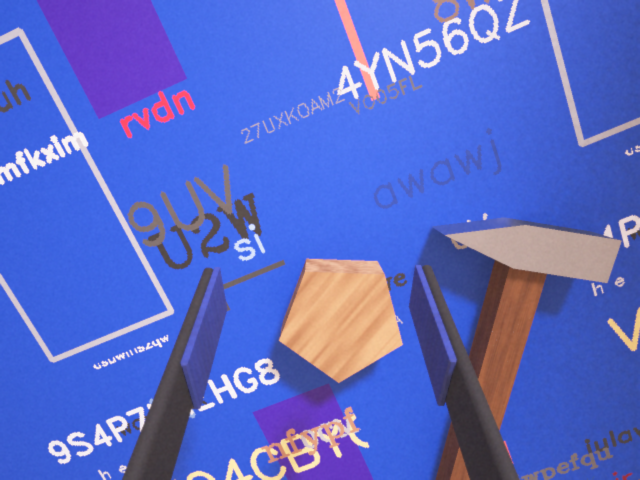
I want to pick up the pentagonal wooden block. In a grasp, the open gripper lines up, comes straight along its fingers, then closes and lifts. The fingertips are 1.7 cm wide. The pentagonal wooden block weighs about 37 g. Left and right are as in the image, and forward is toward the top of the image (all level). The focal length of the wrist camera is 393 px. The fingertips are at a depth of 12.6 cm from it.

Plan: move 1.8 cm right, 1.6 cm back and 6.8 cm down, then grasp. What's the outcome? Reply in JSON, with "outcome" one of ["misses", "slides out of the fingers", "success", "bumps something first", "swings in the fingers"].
{"outcome": "success"}
